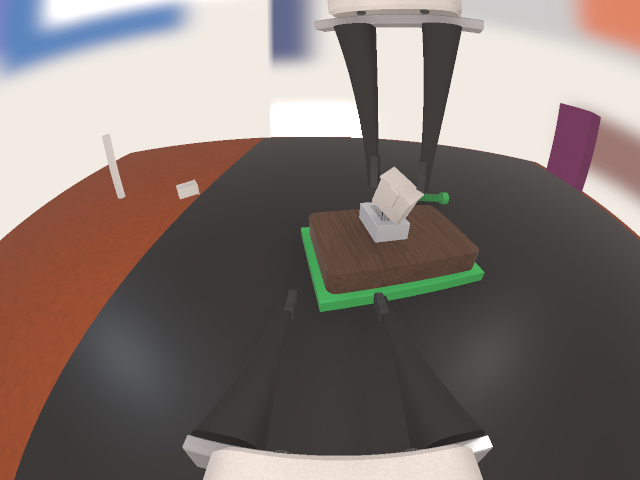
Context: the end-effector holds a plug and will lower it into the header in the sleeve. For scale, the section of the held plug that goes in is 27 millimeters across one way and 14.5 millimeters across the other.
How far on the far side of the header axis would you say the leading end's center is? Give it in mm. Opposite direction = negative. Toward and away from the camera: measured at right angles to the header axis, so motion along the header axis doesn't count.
-8.4
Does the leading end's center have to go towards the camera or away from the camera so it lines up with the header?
away
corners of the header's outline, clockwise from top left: x=369, y=205, x=385, y=204, x=399, y=219, x=382, y=221
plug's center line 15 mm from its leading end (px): x=395, y=197
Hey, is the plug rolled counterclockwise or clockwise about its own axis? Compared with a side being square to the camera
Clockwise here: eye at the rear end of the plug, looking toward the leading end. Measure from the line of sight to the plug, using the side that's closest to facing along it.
clockwise
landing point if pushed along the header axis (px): x=388, y=217
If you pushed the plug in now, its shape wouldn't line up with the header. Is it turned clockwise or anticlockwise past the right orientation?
It's turned anticlockwise past it.
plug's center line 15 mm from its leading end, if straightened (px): x=392, y=189
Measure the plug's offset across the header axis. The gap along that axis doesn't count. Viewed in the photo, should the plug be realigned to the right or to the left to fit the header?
Left
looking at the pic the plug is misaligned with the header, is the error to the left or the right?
to the right
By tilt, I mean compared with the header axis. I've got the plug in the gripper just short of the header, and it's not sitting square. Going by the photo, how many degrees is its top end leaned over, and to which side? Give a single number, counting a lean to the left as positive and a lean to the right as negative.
-12.6°
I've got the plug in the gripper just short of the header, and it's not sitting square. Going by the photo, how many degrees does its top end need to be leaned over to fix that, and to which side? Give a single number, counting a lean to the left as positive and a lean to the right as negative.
12.6°
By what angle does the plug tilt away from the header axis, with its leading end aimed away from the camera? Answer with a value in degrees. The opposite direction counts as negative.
29.8
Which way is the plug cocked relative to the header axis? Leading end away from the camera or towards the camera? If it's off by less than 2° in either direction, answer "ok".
away
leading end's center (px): x=389, y=208
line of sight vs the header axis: 63.6°
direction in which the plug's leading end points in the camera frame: [-0.07, 0.42, 0.91]
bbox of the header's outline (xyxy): [369, 204, 399, 221]
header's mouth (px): x=384, y=212
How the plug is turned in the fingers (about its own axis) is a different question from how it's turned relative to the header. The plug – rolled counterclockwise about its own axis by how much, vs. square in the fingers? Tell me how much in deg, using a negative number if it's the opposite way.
-30.9
